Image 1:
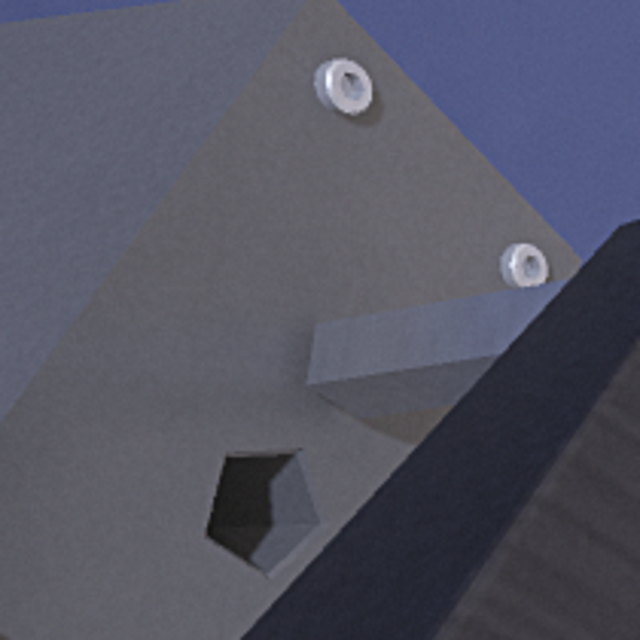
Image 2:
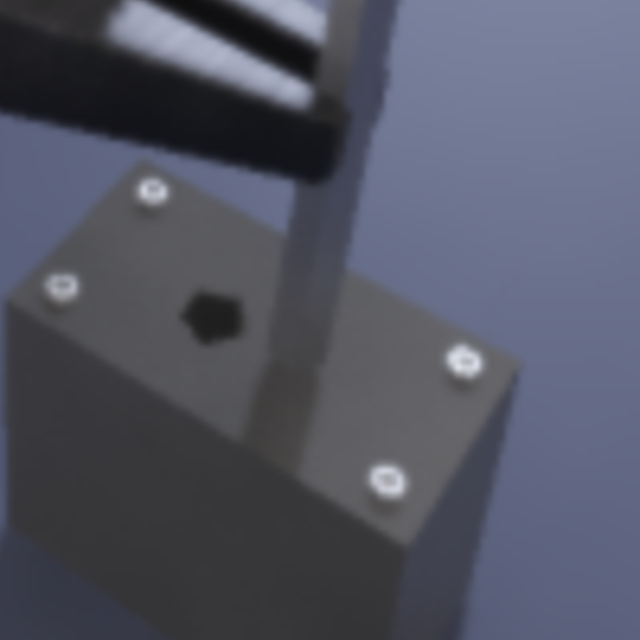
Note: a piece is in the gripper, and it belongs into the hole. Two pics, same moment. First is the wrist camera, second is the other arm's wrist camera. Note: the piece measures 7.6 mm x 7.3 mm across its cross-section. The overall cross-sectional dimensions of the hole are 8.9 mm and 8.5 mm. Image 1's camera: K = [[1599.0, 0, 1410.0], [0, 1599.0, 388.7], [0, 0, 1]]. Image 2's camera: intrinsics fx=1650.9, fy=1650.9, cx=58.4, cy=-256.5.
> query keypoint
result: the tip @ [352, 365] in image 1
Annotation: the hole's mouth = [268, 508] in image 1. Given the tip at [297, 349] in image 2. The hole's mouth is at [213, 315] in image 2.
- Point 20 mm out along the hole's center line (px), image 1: [507, 499]
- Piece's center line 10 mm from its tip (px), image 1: [453, 349]
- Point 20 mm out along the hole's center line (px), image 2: [223, 205]
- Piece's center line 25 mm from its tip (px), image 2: [326, 194]
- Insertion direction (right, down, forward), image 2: [-0.01, 0.86, 0.51]
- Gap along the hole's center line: 1.3 mm
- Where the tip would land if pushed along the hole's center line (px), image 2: [296, 356]
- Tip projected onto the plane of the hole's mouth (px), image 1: [337, 366]
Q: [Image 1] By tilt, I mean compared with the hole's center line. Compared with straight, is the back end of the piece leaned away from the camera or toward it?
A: Toward the camera
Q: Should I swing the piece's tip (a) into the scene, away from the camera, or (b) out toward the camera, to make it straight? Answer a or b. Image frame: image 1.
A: b
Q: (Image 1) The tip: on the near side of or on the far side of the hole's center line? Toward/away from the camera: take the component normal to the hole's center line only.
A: Far side
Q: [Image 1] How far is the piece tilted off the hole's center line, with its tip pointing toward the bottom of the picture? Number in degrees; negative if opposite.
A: 4
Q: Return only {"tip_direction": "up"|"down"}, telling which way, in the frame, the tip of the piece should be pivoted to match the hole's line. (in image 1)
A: {"tip_direction": "up"}
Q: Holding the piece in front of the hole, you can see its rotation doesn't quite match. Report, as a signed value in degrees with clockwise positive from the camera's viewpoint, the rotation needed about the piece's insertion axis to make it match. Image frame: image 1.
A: +3 degrees
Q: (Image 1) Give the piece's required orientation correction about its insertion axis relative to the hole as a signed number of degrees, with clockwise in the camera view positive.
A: 3°
